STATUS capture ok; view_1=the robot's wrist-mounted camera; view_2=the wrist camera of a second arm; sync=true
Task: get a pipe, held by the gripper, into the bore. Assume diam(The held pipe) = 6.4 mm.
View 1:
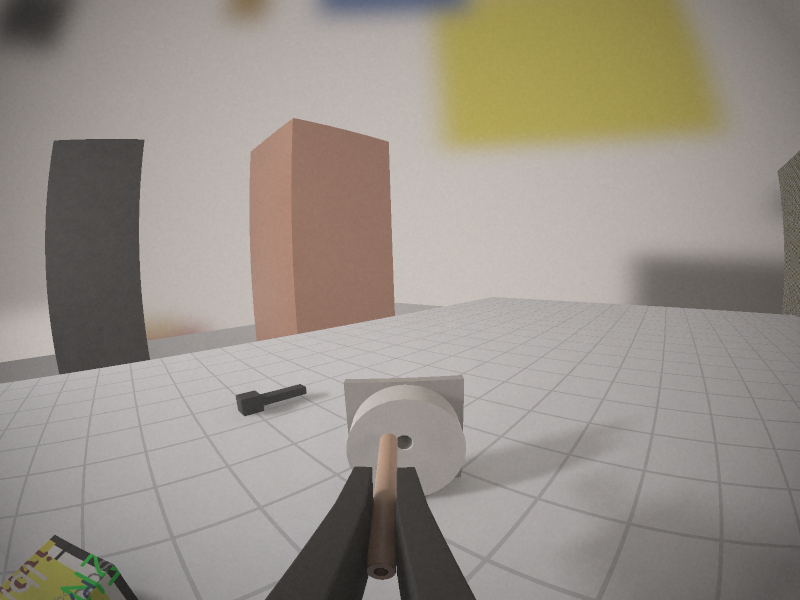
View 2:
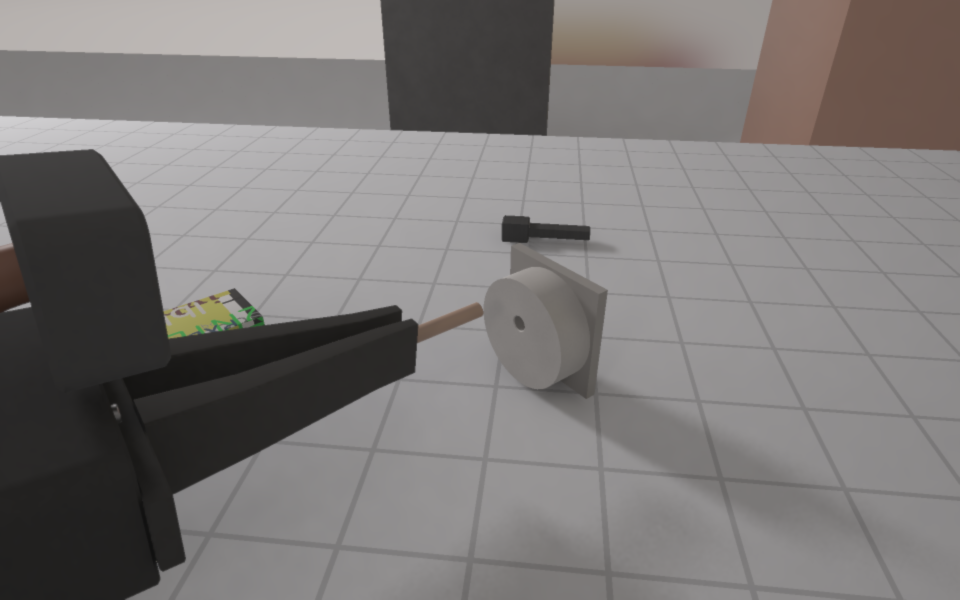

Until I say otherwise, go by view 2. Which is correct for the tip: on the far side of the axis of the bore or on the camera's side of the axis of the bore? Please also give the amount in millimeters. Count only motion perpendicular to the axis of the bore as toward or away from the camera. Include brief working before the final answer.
View 2: tip at (478, 309), bore at (518, 323)
View 1: tip at (388, 440), bore at (404, 442)
Let g be the gap along the axis, d the offset away from view 2's camera, and s the offset downward in view 2
s ≈ -12.0 mm
In view 2 it looks 12.7 mm out along the axis: 0.83 g + 0.56 d + 0.02 s = 12.7
In view 1 it looks -5.5 mm across the axis (right is positive): -0.76 d + 0.65 s = -5.5
Solving: g = 17.6 mm, d = -3.0 mm
=> Camera's side, 3.0 mm
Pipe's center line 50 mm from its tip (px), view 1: (382, 540)
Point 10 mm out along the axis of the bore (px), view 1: (404, 455)
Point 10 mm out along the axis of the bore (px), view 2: (500, 331)
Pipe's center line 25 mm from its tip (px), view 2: (427, 330)
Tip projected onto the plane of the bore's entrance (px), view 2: (511, 296)
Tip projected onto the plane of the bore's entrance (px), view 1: (390, 419)
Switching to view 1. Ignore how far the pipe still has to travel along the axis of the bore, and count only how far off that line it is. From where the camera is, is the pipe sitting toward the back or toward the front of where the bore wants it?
front
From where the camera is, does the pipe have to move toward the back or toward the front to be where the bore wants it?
back
